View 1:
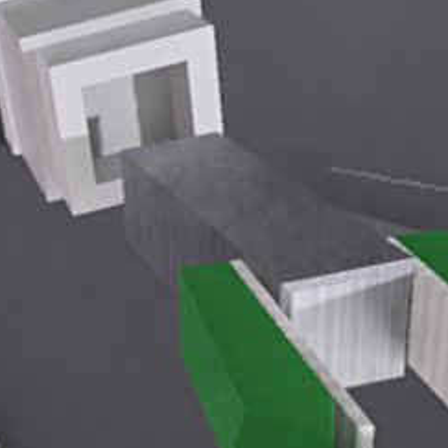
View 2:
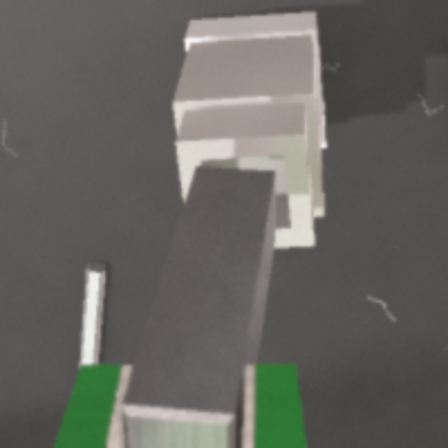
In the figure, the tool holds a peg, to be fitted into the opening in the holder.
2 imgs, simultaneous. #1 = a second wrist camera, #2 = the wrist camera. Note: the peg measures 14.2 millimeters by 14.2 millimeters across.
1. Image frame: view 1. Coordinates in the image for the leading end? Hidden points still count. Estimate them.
(168, 185)

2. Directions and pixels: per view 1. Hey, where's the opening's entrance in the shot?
(140, 124)

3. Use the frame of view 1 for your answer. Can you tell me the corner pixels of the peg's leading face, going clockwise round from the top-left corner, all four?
(124, 152), (209, 136), (210, 216), (128, 232)

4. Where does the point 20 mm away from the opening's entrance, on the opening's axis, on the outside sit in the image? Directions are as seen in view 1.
(180, 168)

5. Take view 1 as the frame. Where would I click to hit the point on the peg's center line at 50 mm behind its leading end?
(341, 329)

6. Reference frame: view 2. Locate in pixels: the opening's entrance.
(246, 194)

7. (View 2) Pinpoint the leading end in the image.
(236, 199)

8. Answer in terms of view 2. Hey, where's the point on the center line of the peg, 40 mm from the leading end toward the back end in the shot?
(195, 383)

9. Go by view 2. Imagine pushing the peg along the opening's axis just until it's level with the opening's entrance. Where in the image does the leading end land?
(240, 166)

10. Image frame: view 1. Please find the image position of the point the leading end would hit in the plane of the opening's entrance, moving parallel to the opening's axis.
(148, 161)

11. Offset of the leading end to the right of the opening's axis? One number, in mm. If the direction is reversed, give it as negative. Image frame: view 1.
+2

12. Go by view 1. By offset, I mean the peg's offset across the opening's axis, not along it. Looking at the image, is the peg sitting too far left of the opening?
No

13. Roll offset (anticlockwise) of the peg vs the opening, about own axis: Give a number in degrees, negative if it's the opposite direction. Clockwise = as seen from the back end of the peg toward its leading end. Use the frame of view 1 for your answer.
-5

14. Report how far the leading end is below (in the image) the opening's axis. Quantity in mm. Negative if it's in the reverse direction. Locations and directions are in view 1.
+6

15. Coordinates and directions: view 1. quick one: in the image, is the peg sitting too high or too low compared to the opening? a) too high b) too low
b

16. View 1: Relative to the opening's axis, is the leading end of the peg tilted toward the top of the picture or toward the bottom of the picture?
down

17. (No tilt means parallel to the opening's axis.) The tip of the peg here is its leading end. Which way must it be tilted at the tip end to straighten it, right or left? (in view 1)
right

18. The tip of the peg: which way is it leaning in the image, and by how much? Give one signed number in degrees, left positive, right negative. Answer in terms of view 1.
4°

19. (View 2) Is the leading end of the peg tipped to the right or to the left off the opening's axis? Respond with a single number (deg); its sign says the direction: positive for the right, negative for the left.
+4

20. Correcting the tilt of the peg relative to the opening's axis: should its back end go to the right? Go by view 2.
yes

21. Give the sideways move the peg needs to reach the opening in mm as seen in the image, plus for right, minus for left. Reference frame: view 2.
+2 mm

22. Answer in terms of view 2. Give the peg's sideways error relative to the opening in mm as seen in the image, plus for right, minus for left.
-2 mm

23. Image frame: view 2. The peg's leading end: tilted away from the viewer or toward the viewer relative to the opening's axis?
toward
